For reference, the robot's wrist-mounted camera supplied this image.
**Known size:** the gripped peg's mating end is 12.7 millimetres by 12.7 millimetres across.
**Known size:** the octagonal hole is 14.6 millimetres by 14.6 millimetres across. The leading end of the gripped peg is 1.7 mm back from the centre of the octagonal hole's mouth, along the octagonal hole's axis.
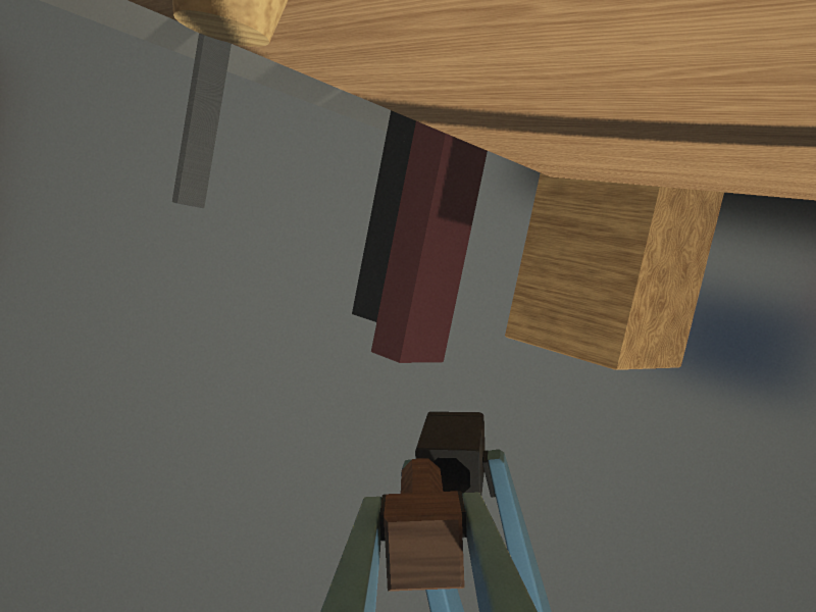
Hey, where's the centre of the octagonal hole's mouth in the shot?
(448, 478)

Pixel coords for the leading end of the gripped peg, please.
(421, 477)

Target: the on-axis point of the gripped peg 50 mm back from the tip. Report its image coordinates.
(424, 549)

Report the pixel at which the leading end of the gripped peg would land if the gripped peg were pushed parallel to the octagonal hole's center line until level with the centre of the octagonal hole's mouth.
(421, 474)

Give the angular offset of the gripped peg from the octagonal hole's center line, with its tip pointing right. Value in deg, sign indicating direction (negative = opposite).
-7

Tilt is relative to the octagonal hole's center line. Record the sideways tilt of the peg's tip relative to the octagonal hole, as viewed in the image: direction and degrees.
Left, 7°

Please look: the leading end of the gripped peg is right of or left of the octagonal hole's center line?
Left

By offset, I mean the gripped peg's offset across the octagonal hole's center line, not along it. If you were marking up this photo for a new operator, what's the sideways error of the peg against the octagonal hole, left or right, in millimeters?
Left, 8.6 mm

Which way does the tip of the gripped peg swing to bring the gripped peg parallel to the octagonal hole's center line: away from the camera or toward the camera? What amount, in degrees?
Toward, 12 degrees

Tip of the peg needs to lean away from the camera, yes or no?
No
